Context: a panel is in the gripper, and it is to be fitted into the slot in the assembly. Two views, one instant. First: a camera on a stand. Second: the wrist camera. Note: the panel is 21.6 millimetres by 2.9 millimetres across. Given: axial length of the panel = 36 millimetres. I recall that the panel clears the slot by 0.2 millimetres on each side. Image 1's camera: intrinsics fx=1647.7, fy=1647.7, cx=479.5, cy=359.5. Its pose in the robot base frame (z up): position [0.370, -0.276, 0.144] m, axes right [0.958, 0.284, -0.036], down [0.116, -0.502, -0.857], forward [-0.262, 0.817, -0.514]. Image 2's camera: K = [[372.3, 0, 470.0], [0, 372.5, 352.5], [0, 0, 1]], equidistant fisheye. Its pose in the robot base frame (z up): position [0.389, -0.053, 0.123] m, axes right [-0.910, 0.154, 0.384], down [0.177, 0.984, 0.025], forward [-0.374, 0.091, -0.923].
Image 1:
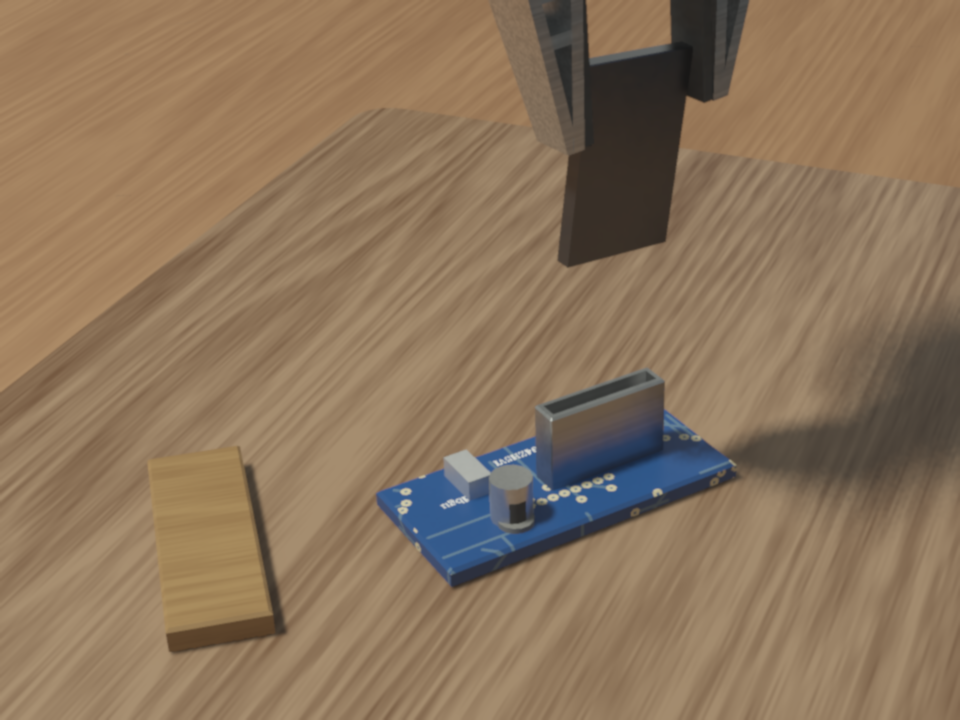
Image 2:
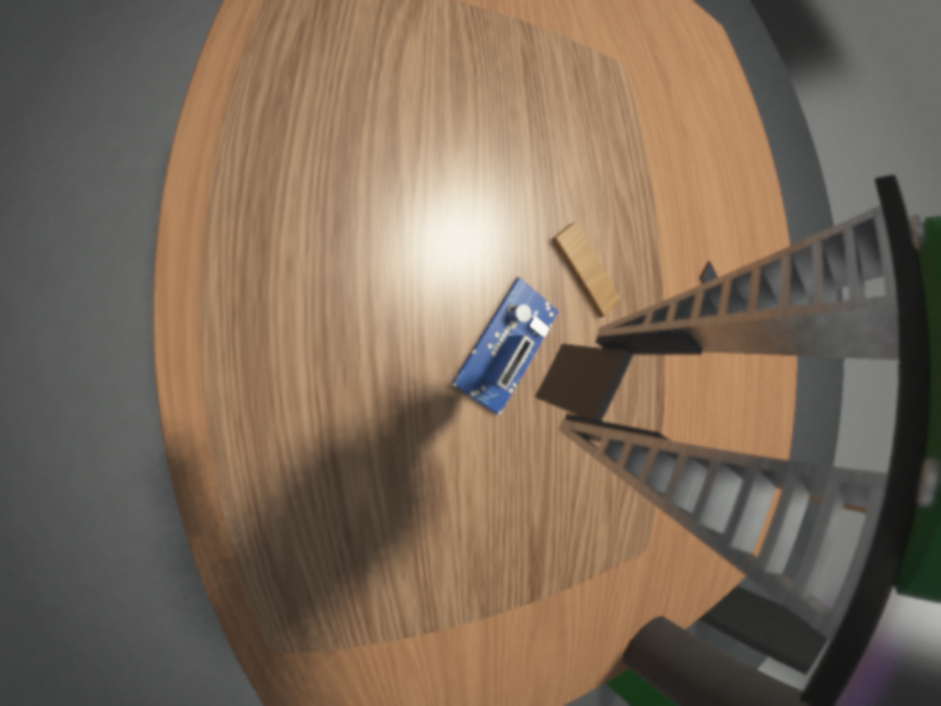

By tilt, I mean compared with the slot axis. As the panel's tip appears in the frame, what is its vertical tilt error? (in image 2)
Tip tilted up
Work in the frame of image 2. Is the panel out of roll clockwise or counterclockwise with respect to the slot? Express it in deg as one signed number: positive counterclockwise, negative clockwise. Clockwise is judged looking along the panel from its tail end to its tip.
5
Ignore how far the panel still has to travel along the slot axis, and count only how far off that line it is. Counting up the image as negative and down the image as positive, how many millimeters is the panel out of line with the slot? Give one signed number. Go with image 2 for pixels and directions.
+2.1 mm
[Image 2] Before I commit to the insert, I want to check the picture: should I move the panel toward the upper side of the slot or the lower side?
Move it toward the upper side in the picture.
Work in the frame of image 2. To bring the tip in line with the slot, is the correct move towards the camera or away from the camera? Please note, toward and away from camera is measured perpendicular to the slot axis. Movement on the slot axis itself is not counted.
Away
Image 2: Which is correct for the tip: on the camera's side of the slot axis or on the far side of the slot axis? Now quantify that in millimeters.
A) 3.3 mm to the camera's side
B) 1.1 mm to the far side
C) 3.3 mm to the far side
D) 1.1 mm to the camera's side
D
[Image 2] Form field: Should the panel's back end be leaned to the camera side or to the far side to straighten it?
The back end should be leaned 5° to the far side.
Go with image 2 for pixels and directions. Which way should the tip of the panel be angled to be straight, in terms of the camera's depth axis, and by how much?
Toward the camera, 5°
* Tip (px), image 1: (612,252)
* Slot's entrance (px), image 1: (600,392)
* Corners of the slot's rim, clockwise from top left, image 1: (543,406), (645,370), (656,378), (553,414)
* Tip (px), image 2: (551,371)
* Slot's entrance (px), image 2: (516,362)
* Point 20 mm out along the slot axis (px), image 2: (542,364)
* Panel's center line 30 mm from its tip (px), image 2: (602,385)
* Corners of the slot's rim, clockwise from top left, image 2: (526,338), (531,342), (506,386), (500,382)
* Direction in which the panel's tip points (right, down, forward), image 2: [-0.30, -0.08, 0.95]
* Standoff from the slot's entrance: 27.4 mm
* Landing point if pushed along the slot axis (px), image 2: (513,367)
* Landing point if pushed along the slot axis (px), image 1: (611,388)
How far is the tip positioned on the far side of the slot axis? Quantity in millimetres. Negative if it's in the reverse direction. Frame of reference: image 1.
1.3
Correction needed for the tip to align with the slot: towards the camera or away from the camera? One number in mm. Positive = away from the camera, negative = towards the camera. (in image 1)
-1.3
